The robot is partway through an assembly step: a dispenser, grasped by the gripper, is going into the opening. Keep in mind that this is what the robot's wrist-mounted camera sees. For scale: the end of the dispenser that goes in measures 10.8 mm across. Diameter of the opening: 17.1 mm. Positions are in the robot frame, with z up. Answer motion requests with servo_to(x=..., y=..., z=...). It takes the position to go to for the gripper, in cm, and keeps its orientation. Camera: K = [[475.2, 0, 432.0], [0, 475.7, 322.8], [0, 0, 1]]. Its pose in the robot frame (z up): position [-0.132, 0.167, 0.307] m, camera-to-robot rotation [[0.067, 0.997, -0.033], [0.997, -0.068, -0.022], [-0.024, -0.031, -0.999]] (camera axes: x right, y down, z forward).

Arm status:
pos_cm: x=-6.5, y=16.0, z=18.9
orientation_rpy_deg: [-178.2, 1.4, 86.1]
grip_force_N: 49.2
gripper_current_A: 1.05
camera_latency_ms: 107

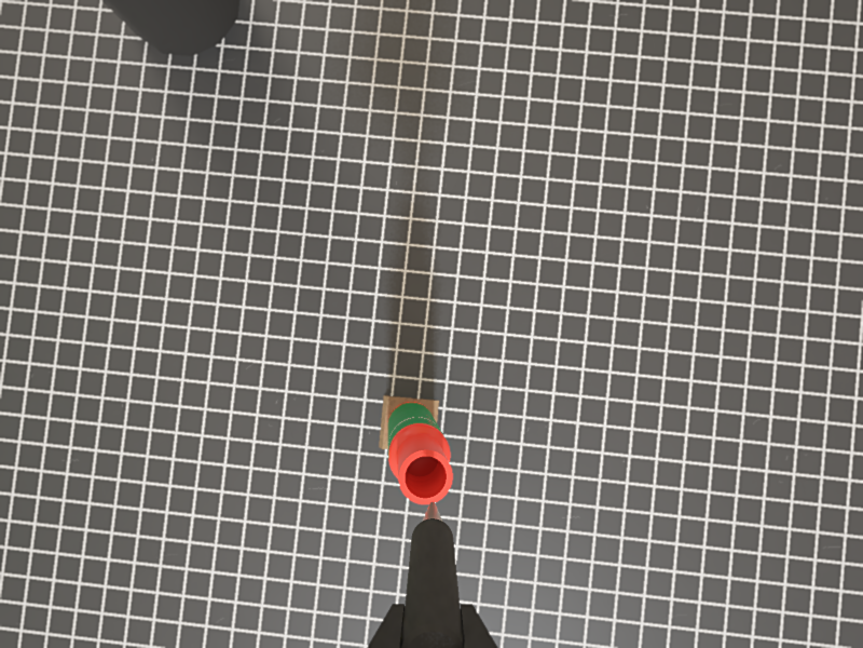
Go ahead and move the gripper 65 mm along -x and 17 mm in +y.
servo_to(x=-13.0, y=17.7, z=18.9)
